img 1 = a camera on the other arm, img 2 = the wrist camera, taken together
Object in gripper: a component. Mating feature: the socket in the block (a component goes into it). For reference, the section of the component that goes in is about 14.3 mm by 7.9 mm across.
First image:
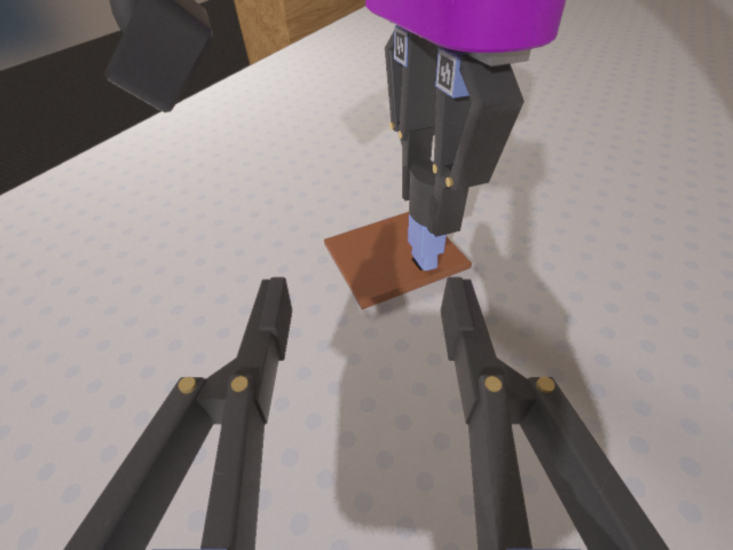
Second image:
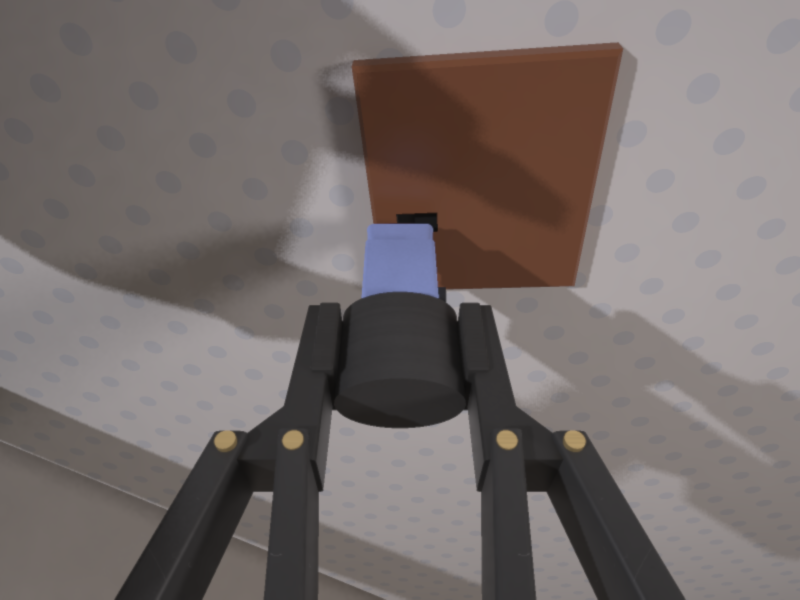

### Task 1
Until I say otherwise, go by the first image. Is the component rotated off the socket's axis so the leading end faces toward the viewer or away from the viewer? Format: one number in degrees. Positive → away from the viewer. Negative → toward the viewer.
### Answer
-3.7

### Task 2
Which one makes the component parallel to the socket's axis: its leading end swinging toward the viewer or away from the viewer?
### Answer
Away

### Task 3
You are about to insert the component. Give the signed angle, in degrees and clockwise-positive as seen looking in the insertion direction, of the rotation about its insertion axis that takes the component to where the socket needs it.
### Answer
-4.6°

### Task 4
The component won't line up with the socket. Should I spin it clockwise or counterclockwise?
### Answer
Spin it 4.6° counterclockwise.

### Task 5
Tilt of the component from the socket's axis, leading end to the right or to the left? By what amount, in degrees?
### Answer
Left, 1.0 degrees

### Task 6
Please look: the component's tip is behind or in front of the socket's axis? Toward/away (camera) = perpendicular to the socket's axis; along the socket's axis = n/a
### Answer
In front

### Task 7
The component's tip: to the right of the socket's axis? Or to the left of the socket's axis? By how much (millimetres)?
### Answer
Right, 3 mm

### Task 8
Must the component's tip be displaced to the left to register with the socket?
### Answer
Yes
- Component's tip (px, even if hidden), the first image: [423, 265]
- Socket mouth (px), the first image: [420, 262]
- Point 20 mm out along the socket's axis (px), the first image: [421, 242]
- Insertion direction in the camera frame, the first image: [0.06, 0.69, 0.72]
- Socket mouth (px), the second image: [417, 222]
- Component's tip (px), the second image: [399, 227]
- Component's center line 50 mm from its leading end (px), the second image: [399, 333]
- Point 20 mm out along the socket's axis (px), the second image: [415, 257]
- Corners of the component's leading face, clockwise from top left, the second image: [390, 223], [409, 223], [409, 231], [390, 231]
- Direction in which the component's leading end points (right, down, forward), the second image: [0.00, -0.72, 0.69]
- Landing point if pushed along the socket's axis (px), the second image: [400, 222]
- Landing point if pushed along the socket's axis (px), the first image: [423, 268]

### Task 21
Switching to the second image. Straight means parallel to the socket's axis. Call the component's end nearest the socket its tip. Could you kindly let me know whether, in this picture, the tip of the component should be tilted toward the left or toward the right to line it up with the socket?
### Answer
The tip should be tilted toward the right.
